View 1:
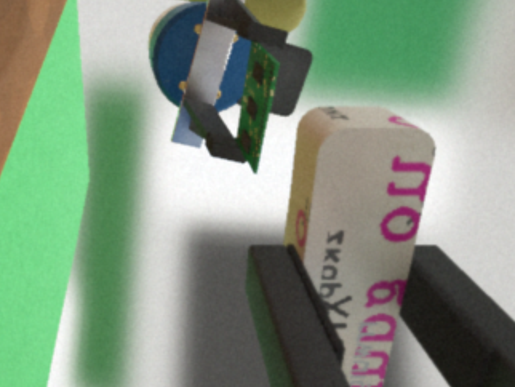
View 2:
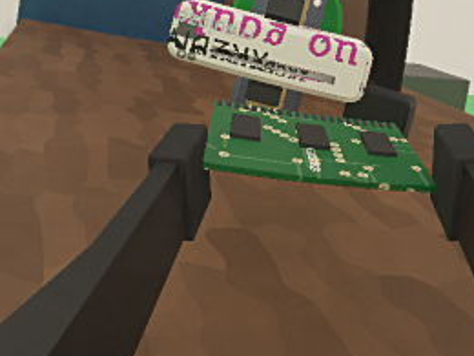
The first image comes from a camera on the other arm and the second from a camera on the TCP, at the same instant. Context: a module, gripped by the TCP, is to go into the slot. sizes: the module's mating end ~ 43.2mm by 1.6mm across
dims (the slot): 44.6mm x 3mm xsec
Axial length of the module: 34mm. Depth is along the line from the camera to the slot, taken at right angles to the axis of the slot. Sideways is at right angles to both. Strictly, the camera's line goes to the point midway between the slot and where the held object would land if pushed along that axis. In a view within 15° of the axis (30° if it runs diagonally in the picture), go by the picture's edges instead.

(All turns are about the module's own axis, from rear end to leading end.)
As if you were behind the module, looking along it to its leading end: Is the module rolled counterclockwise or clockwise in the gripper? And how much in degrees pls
clockwise, 10°
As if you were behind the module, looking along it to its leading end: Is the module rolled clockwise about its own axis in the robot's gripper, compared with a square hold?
yes
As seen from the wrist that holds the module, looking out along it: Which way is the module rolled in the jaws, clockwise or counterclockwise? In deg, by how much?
clockwise, 10°
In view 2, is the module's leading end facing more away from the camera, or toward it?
away
